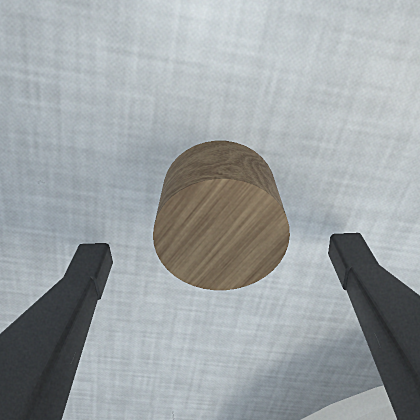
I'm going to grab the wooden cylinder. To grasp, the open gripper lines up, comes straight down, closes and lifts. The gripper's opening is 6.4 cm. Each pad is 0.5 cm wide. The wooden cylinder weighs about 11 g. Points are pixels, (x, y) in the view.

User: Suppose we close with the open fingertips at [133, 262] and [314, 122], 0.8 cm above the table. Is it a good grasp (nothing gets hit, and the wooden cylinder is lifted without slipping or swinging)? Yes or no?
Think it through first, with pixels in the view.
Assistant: Way in: clear.
The fingers overlap it by 1.5 cm from their tips.
Width at the pads: 3.1 cm
Once gripped, the pads press on it head-on.
Weight: about 11 g
Center of mass: [220, 214], 0.3 cm horizontally from the middle of where it's gripped
The pads can hold that.
Answer: Yes
